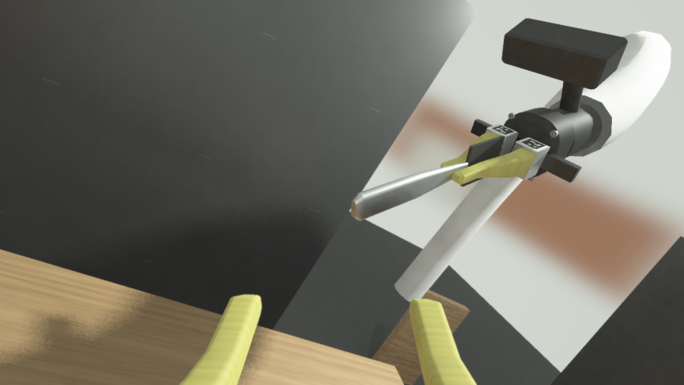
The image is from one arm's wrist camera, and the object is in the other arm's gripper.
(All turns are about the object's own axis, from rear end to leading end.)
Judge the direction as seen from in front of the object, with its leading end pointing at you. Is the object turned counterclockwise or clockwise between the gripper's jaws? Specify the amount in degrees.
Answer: Counterclockwise, 7 deg
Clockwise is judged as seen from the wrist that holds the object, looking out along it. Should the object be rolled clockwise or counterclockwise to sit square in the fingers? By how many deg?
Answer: Counterclockwise, 7 deg
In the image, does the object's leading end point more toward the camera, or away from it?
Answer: Toward
